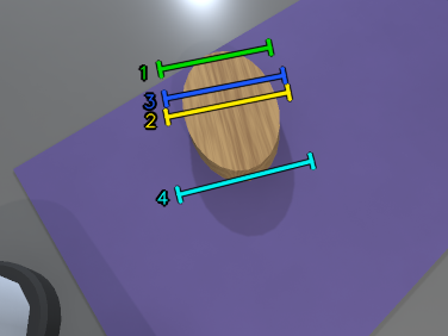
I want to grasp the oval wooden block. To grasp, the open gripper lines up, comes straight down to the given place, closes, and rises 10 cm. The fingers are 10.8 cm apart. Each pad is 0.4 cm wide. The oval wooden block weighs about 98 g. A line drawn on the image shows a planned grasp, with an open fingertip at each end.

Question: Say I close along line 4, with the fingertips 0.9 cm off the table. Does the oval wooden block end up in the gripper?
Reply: No
